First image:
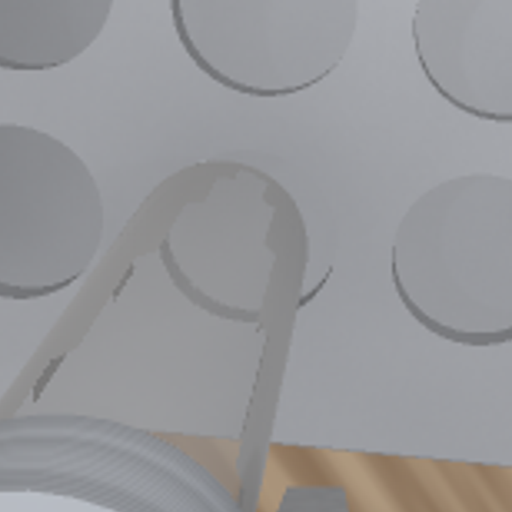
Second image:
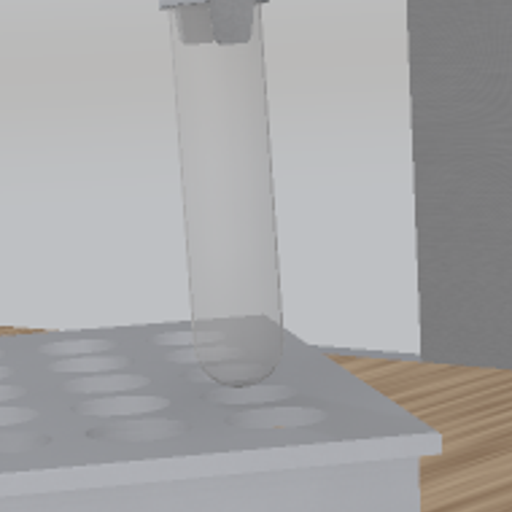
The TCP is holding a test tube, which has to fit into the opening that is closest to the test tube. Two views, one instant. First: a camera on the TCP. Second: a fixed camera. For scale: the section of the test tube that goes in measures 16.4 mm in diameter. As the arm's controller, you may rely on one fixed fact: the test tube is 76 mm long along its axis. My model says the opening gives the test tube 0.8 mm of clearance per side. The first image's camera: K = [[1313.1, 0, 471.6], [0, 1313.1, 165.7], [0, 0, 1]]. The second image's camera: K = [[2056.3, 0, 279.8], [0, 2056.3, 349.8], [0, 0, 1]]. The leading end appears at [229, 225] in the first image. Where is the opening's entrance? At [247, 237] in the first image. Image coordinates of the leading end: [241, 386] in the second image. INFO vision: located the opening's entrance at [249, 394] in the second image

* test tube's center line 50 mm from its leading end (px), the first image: [135, 441]
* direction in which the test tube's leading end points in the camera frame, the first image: [-0.06, -0.23, 0.97]
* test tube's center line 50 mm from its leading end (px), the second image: [221, 108]
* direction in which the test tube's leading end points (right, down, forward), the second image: [0.07, 0.99, 0.11]
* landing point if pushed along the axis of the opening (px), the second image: [242, 396]
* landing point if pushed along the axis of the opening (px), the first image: [233, 220]

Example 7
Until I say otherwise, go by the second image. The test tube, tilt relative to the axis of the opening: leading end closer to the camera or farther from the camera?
closer

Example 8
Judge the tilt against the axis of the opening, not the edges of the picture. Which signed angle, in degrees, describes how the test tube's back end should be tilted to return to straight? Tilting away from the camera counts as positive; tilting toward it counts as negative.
-3°

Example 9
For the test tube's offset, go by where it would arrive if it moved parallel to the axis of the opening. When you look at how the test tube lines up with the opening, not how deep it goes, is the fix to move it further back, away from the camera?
Yes

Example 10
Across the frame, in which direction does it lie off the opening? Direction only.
left

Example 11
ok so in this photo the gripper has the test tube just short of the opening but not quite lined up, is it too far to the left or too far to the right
too far to the left
